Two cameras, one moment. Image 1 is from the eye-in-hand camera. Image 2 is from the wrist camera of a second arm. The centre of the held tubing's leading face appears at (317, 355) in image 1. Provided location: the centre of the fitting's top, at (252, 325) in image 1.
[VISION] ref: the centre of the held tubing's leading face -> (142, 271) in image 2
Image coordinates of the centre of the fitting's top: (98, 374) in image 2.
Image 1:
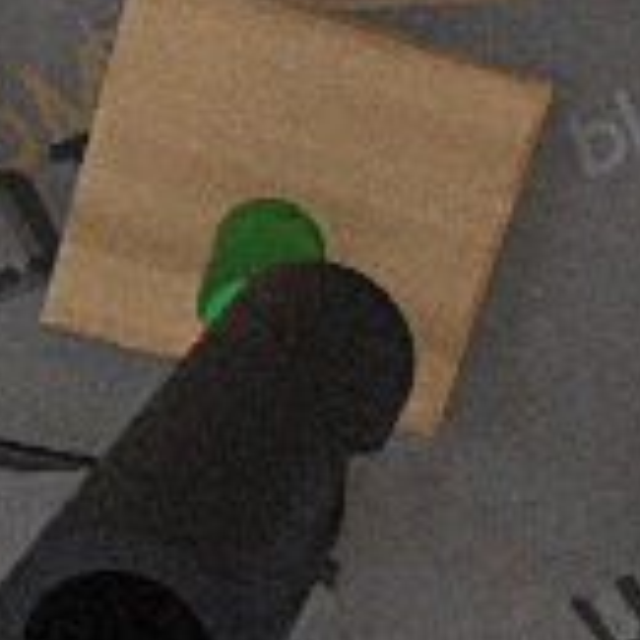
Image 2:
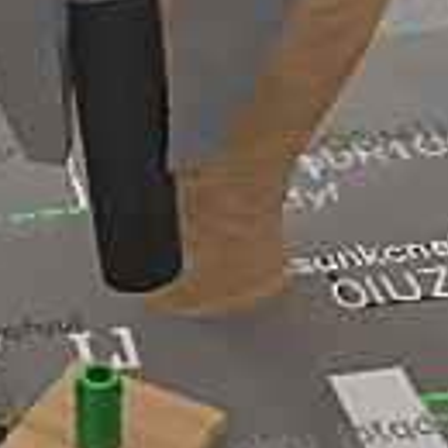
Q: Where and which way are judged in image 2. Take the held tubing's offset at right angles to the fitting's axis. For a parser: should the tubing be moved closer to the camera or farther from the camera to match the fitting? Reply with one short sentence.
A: It should be moved closer to the camera.
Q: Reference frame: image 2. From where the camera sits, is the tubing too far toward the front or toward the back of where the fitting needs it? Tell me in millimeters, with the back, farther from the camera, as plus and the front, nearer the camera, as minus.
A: +4.3 mm
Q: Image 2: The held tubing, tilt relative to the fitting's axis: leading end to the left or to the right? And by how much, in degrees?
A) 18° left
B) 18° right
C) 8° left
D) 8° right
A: D
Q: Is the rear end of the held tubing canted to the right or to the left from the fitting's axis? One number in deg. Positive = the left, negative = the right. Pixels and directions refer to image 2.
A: +8
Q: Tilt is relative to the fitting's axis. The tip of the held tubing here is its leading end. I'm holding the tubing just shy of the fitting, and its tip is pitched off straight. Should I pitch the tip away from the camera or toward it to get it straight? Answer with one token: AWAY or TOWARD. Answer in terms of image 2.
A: AWAY
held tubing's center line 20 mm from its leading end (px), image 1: (247, 462)
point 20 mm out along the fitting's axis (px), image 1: (228, 427)
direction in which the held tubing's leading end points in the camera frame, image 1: [0.08, -0.36, 0.93]
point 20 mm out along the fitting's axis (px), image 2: (99, 286)
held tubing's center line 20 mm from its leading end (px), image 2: (129, 161)
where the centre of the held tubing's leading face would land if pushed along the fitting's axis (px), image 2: (137, 359)
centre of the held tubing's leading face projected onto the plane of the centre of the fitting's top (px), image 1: (331, 259)
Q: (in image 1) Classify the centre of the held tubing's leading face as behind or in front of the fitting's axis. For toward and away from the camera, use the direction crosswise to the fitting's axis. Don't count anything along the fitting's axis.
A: in front
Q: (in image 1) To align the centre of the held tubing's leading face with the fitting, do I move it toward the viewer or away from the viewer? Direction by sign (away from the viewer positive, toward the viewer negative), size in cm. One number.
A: +0.66
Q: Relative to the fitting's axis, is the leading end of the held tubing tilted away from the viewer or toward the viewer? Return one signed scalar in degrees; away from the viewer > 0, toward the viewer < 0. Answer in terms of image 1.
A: +1
